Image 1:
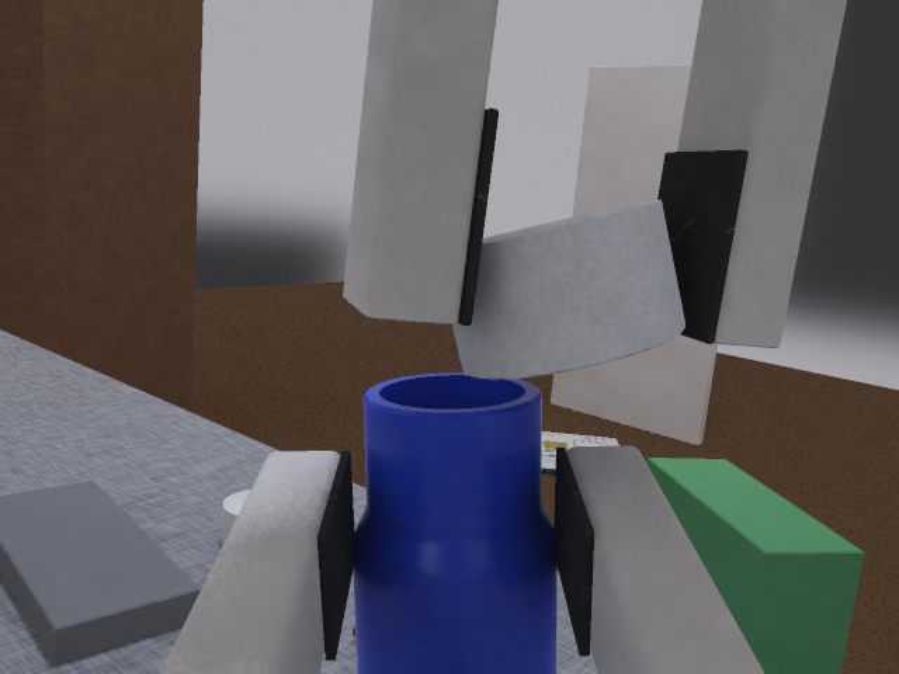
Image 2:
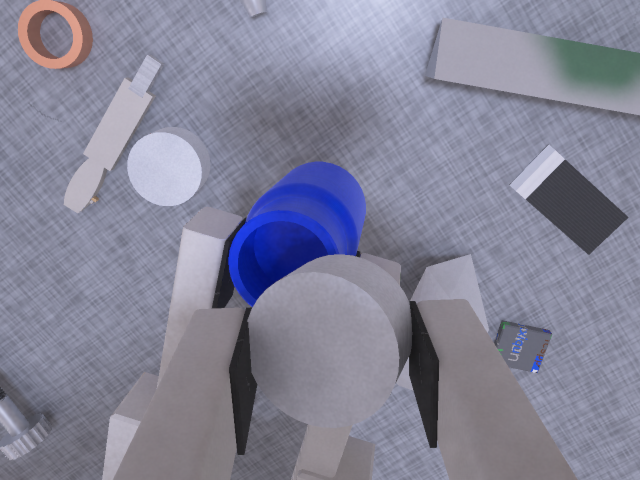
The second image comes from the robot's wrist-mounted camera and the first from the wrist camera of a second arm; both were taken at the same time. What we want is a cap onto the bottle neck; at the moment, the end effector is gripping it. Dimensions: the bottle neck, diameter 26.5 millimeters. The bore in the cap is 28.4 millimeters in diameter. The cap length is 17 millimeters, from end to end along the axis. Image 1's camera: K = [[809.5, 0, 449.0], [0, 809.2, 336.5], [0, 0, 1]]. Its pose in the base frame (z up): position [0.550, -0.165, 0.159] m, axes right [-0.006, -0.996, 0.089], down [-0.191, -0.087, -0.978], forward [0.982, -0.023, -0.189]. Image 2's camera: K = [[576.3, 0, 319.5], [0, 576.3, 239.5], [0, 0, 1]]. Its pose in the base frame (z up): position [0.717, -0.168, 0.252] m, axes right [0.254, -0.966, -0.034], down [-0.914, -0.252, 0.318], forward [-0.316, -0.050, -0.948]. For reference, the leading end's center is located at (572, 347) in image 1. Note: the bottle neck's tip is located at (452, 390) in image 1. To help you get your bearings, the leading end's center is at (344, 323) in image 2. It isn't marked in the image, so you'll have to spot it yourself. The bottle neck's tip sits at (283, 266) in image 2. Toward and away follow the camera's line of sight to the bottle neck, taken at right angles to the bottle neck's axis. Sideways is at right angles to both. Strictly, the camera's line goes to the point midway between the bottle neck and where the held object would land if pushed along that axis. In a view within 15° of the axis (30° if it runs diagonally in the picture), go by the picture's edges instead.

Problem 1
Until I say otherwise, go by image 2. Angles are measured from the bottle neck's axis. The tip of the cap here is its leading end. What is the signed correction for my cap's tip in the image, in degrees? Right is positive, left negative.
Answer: -12.3°

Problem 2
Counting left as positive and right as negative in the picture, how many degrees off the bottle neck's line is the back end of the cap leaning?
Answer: 12.3°

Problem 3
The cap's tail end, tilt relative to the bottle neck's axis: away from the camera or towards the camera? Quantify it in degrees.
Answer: towards, 0.6 degrees

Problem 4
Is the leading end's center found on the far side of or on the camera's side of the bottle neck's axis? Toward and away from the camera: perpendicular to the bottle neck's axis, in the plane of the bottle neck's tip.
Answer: far side

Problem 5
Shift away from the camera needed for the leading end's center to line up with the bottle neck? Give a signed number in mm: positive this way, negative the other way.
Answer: -4.4
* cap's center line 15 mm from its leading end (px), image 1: (549, 242)
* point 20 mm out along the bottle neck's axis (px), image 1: (450, 255)
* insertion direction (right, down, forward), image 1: [0.02, 0.99, 0.17]
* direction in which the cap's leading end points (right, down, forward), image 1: [0.23, 0.96, 0.13]
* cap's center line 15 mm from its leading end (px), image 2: (322, 347)
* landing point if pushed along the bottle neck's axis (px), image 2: (346, 310)
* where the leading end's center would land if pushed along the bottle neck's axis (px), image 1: (571, 398)

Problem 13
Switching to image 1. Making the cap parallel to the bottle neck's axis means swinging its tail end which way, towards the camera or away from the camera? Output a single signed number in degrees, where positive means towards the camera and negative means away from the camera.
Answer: 0.8

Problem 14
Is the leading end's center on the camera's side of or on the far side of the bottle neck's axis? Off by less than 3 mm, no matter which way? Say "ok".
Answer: camera's side

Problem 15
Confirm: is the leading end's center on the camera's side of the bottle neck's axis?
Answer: yes

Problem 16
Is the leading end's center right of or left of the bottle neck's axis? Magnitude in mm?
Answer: right, 17.2 mm
